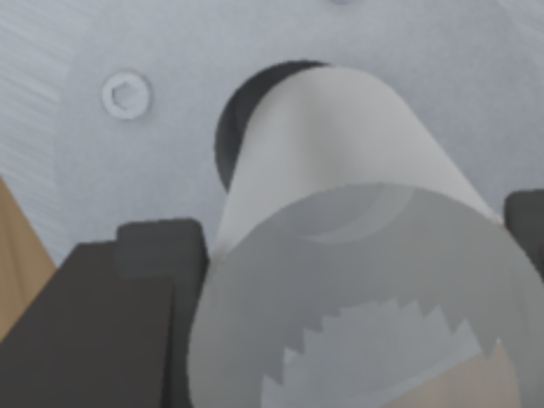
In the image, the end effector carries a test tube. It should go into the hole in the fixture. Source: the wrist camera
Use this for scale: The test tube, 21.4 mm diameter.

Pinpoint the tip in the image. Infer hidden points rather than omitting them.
(332, 154)
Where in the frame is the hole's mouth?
(303, 148)
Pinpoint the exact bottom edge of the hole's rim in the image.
(304, 235)
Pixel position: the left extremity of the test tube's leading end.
(251, 155)
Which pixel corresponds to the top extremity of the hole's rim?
(302, 59)
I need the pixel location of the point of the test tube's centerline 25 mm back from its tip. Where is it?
(339, 188)
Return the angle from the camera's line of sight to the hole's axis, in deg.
8°
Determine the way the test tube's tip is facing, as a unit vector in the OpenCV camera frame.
[-0.09, -0.17, 0.98]
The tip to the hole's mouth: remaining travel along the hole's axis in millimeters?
Can't tell exactly from nearly end-on: probably 0 to 13 mm. A side view would settle it.
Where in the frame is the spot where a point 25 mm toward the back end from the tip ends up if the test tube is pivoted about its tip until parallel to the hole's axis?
(332, 189)
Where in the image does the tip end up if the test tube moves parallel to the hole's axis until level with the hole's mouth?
(332, 147)
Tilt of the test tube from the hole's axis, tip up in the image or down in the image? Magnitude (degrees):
0°
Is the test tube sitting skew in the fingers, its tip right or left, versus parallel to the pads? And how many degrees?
Left, 2°
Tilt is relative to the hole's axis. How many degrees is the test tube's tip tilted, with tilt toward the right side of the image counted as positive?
-2°
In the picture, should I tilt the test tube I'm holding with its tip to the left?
No
